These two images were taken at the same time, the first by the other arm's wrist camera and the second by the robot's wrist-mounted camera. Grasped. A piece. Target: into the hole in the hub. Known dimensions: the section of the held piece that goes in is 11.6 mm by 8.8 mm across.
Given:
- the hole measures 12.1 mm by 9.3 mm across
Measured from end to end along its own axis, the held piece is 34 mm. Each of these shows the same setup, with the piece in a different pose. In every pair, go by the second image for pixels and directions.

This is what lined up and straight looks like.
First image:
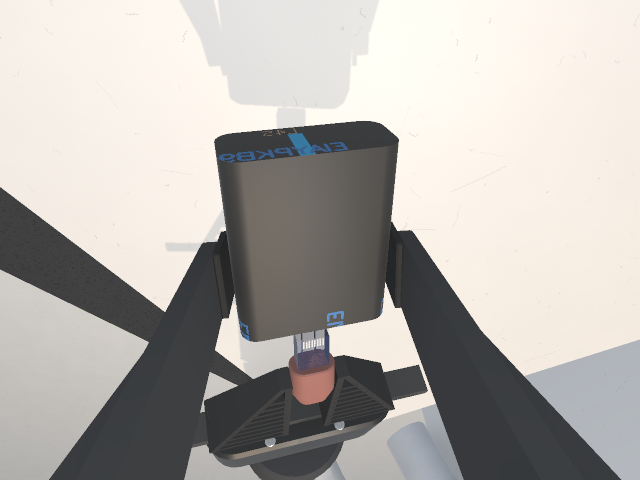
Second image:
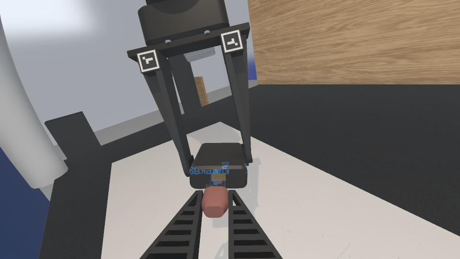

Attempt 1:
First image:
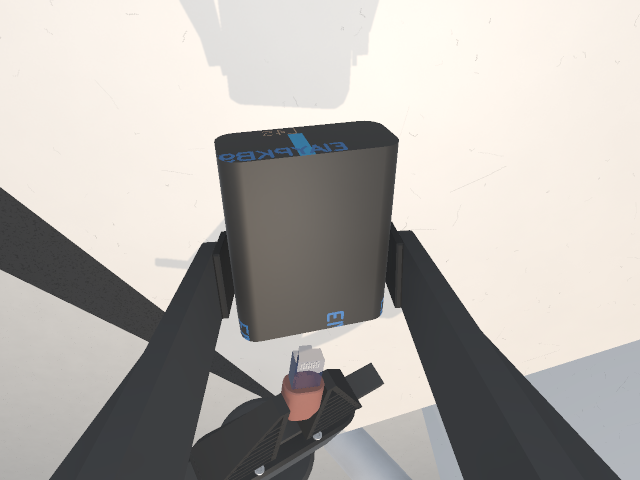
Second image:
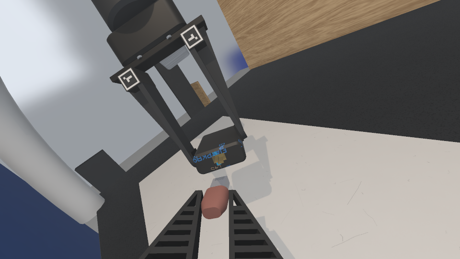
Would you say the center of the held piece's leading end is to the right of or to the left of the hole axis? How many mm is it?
Right, 3.7 mm
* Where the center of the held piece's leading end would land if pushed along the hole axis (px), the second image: (222, 164)

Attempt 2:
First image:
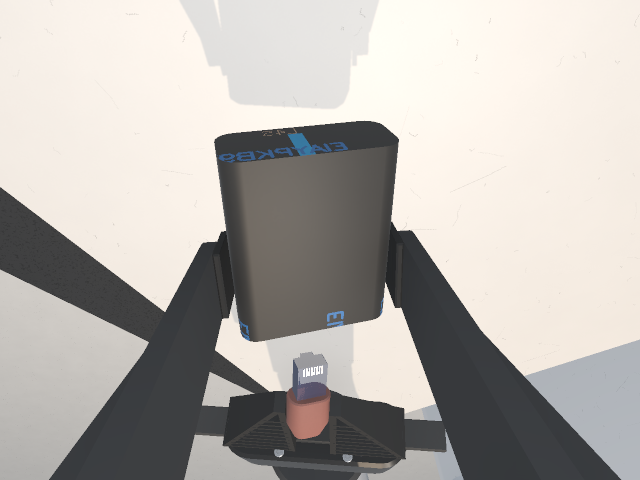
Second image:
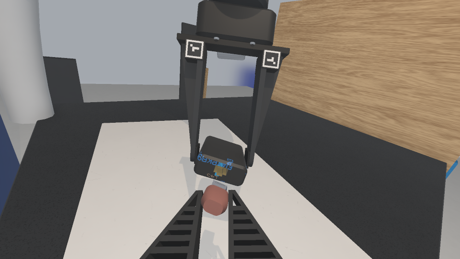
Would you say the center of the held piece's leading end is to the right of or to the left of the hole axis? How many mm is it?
Left, 0.4 mm
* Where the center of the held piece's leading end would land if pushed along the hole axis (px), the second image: (220, 172)
